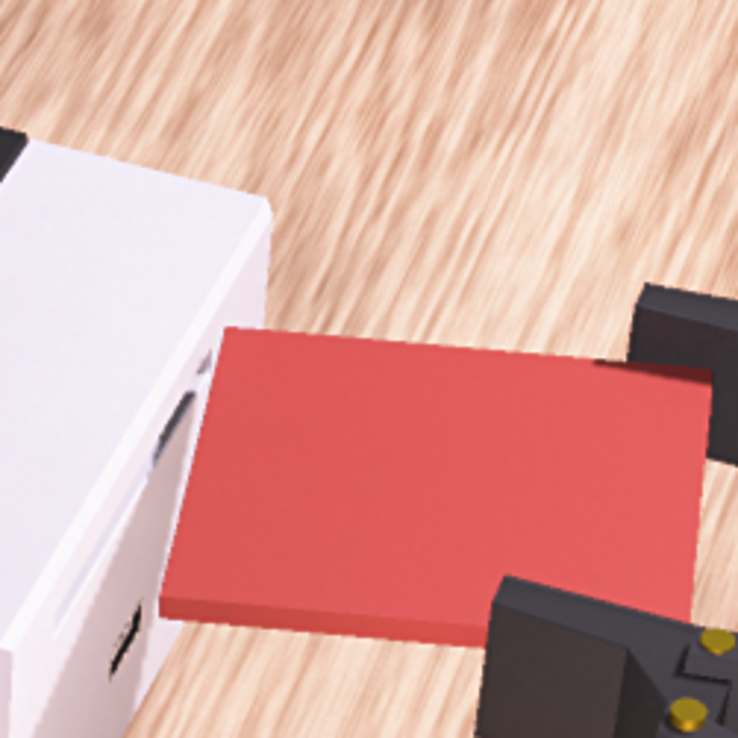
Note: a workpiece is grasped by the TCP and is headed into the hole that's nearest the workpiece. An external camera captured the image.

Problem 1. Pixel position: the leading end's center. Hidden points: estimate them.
(193, 466)

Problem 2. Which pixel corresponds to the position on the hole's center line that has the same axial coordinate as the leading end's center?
(191, 503)

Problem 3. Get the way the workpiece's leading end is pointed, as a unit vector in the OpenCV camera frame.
[-0.99, -0.09, 0.08]

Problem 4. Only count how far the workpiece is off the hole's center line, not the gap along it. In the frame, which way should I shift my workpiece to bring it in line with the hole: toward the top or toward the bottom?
bottom

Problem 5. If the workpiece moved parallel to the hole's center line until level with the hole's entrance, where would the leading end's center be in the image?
(137, 451)

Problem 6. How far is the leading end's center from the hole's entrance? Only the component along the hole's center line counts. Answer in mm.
8.2 mm

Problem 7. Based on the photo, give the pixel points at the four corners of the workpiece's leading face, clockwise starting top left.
(224, 325), (224, 347), (158, 618), (158, 596)

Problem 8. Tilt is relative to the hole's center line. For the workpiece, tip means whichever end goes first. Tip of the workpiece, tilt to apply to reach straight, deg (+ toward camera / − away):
-6°

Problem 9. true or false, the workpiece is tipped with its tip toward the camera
true

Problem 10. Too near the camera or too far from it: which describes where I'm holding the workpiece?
Too near the camera.

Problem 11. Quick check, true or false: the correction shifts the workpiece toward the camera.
False

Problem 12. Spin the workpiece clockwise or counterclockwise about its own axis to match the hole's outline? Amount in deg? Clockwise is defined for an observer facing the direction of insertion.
counterclockwise, 1°
